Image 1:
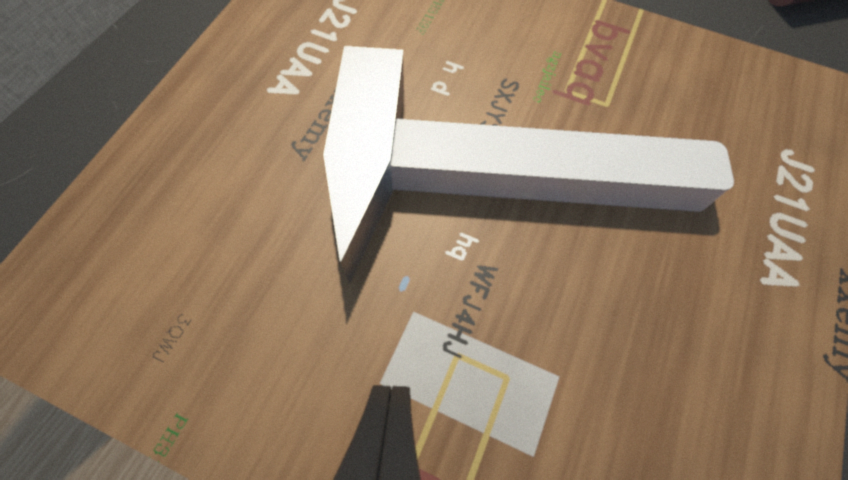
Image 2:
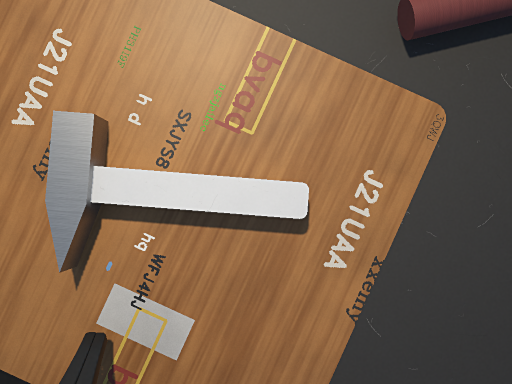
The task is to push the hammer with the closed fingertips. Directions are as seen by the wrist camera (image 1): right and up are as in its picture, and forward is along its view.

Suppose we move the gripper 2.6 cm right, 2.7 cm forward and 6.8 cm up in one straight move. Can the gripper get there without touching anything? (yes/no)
yes

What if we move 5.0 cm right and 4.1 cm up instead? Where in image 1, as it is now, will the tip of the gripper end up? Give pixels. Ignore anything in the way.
[526, 284]

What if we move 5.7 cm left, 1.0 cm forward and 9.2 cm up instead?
[248, 151]
